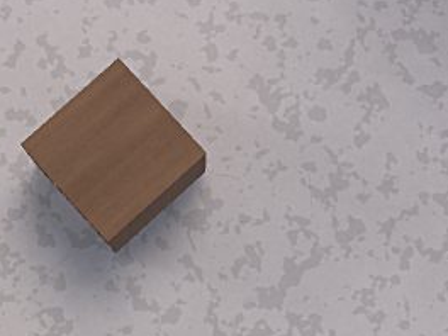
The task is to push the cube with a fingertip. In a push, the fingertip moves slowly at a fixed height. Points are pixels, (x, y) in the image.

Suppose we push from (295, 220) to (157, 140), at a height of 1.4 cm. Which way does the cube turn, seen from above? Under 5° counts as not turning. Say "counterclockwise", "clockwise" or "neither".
counterclockwise

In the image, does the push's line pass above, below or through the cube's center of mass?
Above it

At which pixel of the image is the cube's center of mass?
(116, 158)

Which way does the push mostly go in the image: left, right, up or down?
left
